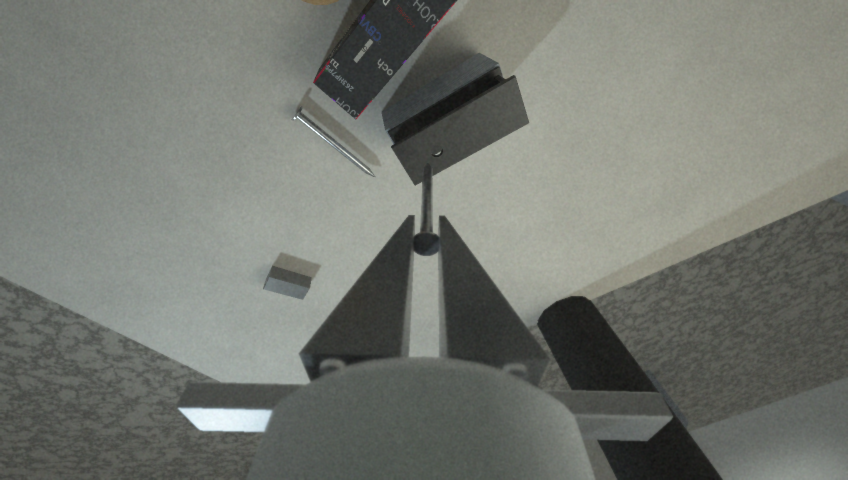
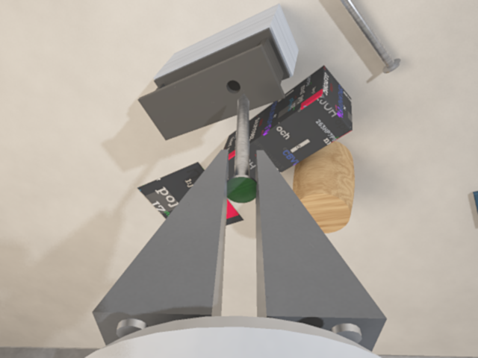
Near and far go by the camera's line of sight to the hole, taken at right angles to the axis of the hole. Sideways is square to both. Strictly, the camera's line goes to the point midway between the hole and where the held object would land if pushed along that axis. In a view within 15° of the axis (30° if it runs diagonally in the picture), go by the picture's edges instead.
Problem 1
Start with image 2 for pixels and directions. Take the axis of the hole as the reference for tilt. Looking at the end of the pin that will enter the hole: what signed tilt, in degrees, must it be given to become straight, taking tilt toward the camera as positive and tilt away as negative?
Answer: 5°

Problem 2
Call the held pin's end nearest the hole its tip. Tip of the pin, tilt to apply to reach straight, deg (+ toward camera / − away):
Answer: 5°

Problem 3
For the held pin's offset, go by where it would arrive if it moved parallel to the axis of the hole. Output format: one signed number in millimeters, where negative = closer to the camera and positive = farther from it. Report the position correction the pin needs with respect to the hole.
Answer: 4.6

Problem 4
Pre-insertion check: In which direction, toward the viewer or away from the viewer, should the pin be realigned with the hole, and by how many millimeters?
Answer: Away from the viewer, 4.6 mm

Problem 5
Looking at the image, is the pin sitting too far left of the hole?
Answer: No

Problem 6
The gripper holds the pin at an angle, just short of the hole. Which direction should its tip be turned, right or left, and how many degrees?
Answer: Right, 9 degrees

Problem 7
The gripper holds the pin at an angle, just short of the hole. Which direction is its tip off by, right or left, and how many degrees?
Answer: Left, 9 degrees
